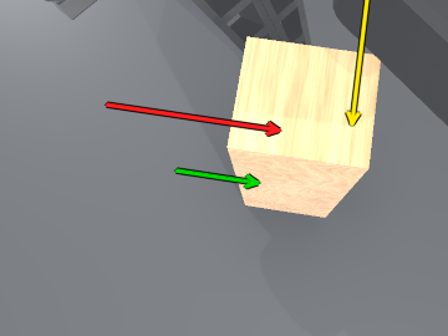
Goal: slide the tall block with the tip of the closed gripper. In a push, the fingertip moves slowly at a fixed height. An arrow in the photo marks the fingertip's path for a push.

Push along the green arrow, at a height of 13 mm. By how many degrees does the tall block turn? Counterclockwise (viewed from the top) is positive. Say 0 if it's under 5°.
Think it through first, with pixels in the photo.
The push goes from [177, 170] to [257, 182].
In the photo, it goes mostly right.
The center of mass is at [295, 149]. Projected to the push's height, it's at [291, 171].
The push's line passes below the center of mass.
Pushing right, below the center of mass, turns it counterclockwise.
Answer: 6
